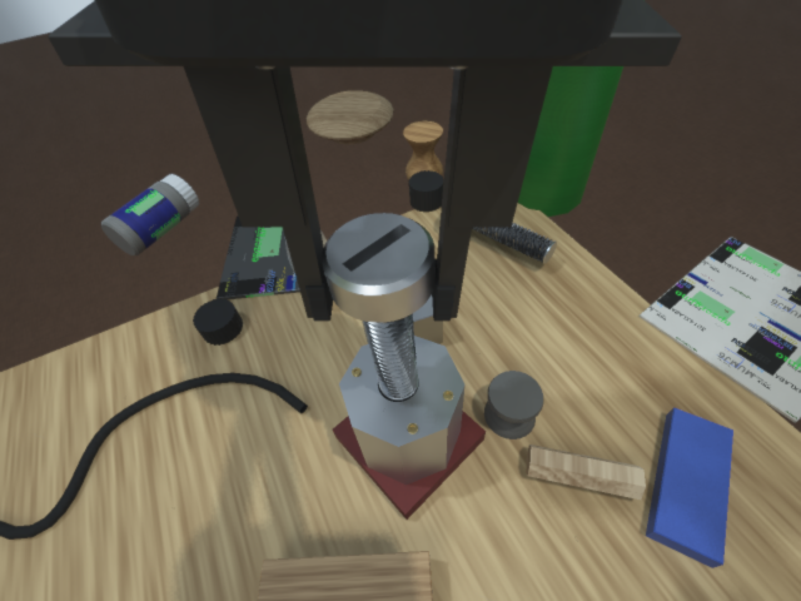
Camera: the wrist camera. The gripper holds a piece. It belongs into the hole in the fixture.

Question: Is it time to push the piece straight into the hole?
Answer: Yes. It's lined up and straight, so push it straight in.
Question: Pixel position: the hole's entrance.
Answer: (398, 382)
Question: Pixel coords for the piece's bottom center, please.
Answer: (398, 382)
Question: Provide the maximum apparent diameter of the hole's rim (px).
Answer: 41
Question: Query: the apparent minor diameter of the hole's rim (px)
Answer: 37
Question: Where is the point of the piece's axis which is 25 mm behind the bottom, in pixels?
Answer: (394, 356)
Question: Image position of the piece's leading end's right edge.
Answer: (416, 380)
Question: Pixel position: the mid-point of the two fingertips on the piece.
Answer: (382, 306)
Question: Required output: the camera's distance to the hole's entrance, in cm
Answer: 21.9 cm
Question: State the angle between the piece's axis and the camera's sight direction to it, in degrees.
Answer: 28
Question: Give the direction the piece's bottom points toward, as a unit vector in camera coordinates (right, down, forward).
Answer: [0.07, 0.63, 0.78]
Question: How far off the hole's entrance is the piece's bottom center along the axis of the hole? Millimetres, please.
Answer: 0.2 mm
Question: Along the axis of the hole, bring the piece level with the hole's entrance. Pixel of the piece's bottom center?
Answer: (398, 383)
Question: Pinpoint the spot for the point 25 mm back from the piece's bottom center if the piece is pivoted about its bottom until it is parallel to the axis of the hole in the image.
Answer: (394, 356)
